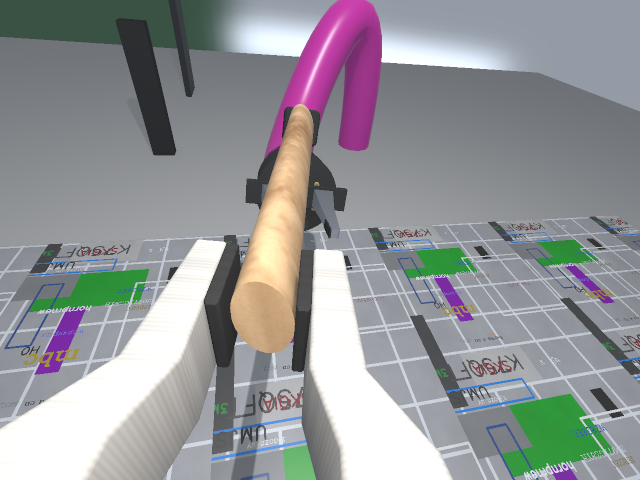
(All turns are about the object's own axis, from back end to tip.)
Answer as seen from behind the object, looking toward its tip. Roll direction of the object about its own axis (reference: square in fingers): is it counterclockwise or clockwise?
Counterclockwise

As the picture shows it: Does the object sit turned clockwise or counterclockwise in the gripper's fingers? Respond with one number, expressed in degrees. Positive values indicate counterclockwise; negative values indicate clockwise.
7

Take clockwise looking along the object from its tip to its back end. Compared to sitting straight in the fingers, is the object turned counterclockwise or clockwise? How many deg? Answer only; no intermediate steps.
7° clockwise
